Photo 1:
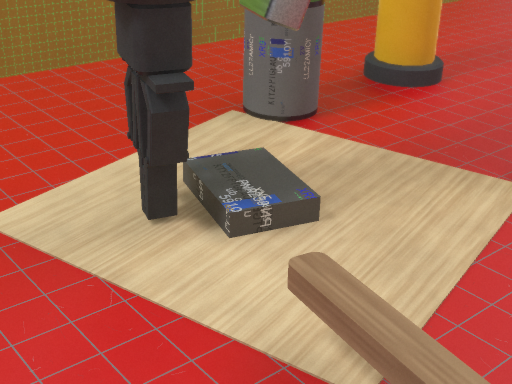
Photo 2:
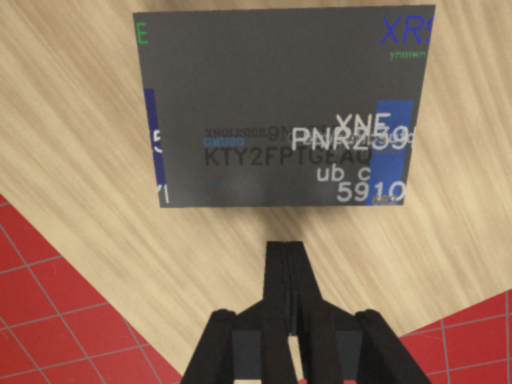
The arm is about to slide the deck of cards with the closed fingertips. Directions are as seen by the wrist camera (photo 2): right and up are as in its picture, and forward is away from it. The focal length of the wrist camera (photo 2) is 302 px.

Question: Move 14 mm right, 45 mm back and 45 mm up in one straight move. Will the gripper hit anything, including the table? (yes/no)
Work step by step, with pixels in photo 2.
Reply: Path of the gripper's tip: (284, 259) to (339, 151)
Height above the table: 4 mm to 30 mm
After 27 mm, a finger hits the deck of cards at (283, 206).
Answer: yes

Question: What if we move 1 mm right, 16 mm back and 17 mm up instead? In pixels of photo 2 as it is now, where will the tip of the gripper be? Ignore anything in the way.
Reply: (290, 229)
